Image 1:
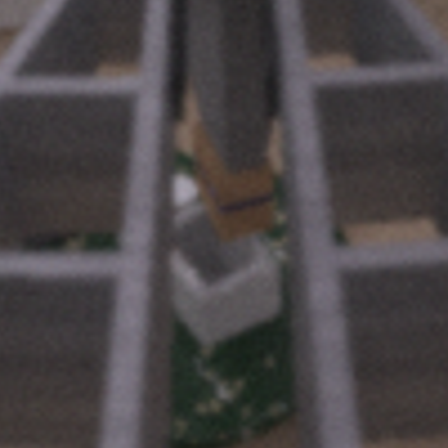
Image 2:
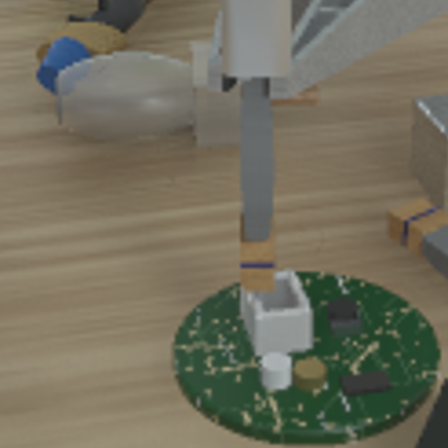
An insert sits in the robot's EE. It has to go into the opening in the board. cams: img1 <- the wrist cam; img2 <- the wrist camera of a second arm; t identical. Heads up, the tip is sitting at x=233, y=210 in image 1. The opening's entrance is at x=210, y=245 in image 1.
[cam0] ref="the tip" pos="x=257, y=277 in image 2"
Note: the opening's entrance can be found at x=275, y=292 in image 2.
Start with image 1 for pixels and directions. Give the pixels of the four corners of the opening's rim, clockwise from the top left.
x=163, y=229, x=212, y=208, x=258, y=261, x=207, y=284
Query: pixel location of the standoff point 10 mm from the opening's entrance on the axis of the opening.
x=207, y=189
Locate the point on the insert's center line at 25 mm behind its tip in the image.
x=228, y=52
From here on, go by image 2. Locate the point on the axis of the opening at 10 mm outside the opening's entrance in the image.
x=275, y=248
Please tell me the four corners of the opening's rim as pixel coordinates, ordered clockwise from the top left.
x=251, y=279, x=286, y=274, x=299, y=305, x=263, y=310
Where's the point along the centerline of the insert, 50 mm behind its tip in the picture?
x=255, y=35
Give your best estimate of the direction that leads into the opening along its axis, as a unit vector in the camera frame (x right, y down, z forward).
[0.03, 0.88, 0.47]
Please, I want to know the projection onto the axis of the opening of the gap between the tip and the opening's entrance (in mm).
4 mm
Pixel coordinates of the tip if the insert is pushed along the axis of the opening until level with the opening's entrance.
x=257, y=295
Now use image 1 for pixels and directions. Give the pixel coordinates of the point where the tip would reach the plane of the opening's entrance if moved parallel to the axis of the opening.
x=234, y=233
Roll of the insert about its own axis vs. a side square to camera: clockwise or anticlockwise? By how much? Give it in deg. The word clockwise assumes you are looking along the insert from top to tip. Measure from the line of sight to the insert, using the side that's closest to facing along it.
anticlockwise, 18°
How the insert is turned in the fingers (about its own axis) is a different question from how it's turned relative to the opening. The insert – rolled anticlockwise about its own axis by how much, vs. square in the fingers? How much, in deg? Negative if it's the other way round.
18
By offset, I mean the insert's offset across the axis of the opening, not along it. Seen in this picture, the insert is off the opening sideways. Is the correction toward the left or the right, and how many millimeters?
Toward the left, 3 mm
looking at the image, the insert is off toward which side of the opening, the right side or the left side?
the right side
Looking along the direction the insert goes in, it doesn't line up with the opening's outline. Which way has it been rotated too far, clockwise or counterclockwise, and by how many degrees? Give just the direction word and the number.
clockwise 12
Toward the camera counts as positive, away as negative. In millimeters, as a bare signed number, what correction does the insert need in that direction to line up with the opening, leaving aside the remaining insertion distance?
2
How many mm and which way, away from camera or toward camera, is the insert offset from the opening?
2 mm away from the camera.
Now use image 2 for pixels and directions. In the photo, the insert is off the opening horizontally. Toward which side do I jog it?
The right side
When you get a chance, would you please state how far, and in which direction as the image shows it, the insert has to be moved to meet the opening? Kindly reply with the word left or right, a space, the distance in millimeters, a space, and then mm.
right 3 mm
